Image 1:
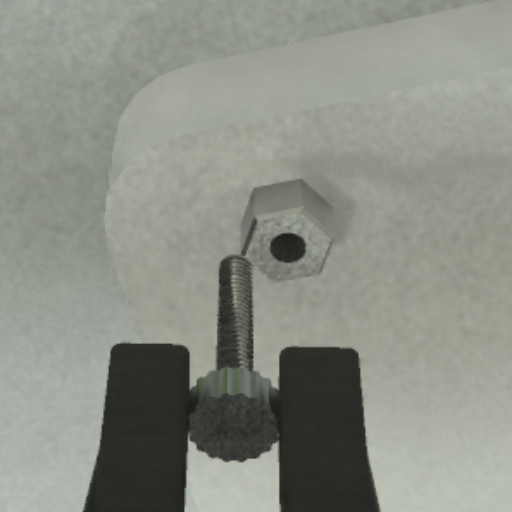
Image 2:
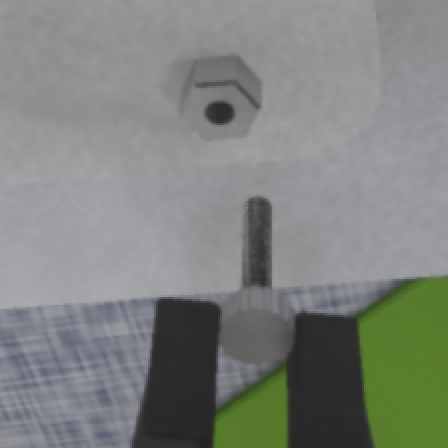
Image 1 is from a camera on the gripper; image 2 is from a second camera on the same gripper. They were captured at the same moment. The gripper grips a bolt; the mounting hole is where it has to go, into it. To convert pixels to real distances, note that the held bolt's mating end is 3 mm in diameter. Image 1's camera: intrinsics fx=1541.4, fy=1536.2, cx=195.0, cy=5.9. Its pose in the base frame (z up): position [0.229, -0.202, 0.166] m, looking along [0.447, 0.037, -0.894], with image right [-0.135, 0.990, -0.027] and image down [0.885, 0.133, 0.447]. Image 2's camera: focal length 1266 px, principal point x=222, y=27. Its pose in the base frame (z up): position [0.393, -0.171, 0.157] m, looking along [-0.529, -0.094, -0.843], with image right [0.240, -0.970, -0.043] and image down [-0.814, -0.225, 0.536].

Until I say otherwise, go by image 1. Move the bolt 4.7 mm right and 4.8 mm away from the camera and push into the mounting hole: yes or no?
No. Swing the bolt's back end 3° toward the camera, pivoting on its tip. Then make that move, and guide it straight in.
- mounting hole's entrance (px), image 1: x=288, y=247
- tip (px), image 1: x=236, y=266
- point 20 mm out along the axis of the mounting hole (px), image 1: x=294, y=390
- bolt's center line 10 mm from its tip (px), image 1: x=234, y=345
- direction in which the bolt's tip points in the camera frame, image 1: [0.03, -0.49, 0.87]
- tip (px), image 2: x=257, y=206
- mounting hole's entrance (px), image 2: x=219, y=113
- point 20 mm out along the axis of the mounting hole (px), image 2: x=210, y=237
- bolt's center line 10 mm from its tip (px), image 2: x=257, y=270
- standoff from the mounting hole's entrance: 9.4 mm
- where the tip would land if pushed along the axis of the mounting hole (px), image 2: x=259, y=151
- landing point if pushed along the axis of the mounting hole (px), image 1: x=236, y=205
